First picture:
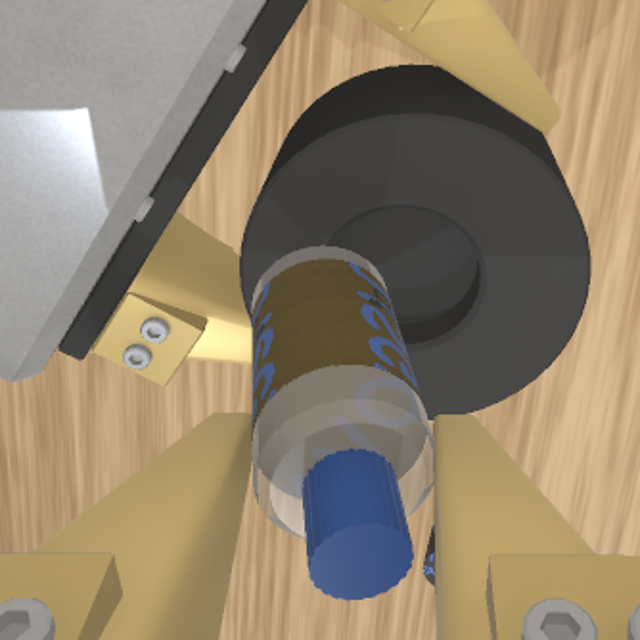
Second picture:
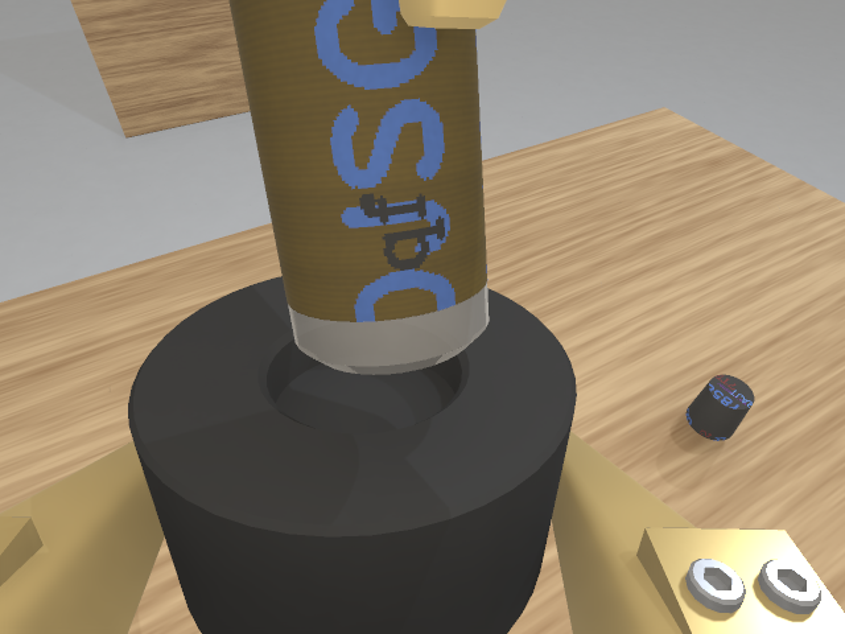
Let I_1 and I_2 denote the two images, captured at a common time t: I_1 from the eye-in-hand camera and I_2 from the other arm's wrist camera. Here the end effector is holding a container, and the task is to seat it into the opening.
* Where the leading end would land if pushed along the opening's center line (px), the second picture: [394, 421]
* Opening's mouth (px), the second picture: [365, 362]
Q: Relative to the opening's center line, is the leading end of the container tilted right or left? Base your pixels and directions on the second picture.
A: Right
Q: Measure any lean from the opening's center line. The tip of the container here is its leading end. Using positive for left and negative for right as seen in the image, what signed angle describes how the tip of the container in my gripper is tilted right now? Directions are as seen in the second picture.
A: -6°
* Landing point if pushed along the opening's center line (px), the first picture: [327, 264]
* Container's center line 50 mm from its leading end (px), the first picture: [353, 511]
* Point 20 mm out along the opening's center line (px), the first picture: [400, 340]
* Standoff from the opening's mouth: 13 mm
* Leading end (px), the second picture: [394, 337]
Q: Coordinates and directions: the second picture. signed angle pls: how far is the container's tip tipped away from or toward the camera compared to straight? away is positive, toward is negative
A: -9°
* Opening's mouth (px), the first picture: [402, 282]
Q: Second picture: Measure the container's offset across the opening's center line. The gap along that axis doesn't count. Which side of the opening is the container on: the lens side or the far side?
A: the lens side
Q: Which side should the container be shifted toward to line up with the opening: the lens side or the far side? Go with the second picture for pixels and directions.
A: the far side
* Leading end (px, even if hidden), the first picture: [320, 300]
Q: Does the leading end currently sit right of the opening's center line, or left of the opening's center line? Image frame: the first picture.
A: Left
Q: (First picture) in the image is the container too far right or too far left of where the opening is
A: too far left
